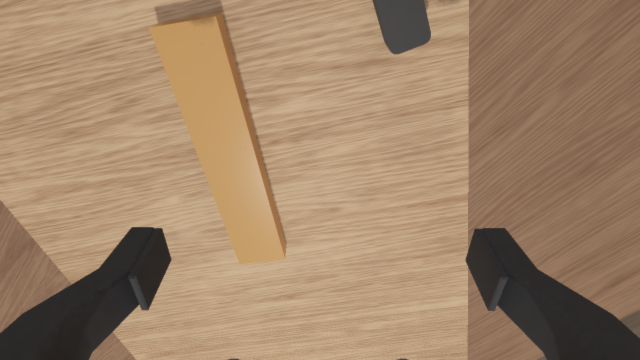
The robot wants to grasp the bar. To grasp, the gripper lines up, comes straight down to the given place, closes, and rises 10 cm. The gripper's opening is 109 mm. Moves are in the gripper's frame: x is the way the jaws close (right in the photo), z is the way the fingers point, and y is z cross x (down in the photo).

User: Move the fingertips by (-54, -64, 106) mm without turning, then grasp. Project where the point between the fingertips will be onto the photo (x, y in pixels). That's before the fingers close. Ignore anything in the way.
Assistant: (213, 6)

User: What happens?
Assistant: It slips out as the fingers close.

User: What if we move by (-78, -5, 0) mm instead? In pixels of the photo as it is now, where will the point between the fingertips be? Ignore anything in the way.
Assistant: (98, 232)

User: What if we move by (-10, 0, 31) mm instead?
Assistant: (296, 194)

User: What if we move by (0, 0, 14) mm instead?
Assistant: (317, 219)

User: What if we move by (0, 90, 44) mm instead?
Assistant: (318, 305)

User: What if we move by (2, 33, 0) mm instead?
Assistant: (323, 303)

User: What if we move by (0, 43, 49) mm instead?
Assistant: (318, 239)

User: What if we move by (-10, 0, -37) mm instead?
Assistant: (281, 336)

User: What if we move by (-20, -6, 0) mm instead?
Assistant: (261, 230)
